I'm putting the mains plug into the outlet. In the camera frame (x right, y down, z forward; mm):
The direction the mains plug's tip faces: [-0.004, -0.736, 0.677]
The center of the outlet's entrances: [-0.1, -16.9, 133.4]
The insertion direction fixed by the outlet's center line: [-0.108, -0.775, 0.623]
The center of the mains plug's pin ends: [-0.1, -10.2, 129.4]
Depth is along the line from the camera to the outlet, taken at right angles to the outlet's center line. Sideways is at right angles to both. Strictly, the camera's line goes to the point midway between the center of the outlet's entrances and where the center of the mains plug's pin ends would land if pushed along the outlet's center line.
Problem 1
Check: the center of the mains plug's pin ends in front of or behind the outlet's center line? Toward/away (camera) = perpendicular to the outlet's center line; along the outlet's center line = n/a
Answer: Behind

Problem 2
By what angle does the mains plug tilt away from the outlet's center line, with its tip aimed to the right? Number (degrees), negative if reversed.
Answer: 6

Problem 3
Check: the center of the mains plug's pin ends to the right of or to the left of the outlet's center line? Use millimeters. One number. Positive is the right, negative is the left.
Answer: -1

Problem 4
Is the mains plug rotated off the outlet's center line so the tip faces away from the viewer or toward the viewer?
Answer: Away
